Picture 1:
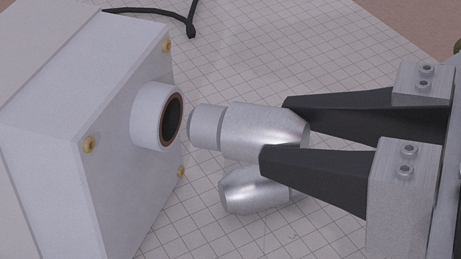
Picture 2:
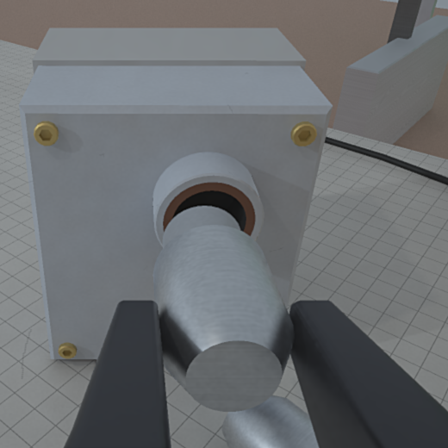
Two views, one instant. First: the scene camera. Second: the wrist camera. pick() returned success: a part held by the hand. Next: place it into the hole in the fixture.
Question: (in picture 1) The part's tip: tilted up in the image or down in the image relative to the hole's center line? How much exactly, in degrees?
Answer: 3.9° down
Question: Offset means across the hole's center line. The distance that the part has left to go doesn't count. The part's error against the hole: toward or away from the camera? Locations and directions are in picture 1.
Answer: Toward
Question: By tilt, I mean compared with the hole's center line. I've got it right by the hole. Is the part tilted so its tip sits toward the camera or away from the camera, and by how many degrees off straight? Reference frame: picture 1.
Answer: Tip away from the camera, 3.4°
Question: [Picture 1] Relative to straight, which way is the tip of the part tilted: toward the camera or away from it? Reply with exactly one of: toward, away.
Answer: away
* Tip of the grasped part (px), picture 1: (192, 124)
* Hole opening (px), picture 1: (171, 119)
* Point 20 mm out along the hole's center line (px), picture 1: (224, 132)
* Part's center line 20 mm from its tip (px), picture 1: (248, 133)
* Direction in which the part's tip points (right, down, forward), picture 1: [-0.93, -0.15, 0.33]
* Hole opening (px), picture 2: (208, 222)
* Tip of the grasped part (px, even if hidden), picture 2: (200, 236)
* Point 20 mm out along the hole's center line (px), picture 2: (221, 281)
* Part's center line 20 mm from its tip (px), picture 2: (214, 294)
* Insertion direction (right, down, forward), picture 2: [0.01, -0.58, 0.82]
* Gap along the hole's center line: 10 mm
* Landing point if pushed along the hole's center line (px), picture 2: (196, 210)
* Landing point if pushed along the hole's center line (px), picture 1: (166, 118)
